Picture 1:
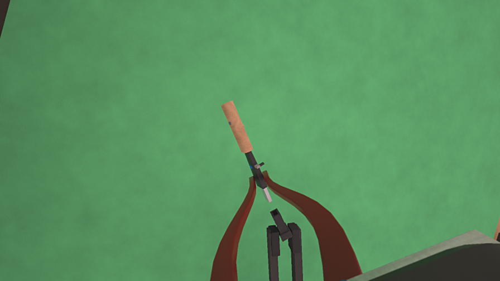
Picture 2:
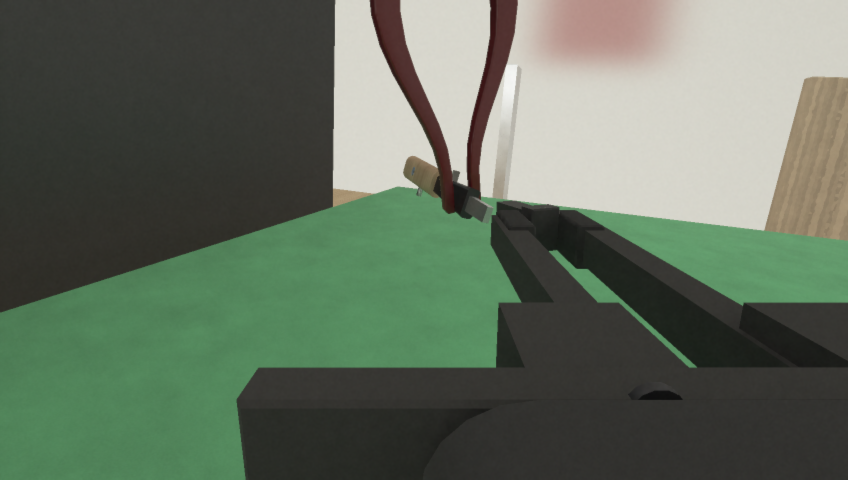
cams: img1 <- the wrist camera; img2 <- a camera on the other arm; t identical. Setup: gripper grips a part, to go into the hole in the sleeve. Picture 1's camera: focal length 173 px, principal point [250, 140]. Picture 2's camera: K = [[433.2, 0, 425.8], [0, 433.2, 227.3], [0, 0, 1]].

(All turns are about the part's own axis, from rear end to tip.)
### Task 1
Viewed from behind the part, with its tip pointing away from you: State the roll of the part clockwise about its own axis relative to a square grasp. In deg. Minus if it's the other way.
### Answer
-24

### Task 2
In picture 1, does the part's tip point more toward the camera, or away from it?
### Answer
away

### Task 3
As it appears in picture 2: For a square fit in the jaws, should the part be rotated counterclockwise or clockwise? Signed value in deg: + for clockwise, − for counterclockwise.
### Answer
-24

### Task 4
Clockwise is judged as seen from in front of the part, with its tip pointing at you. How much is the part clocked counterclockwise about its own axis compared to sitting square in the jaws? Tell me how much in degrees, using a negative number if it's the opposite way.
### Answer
-24
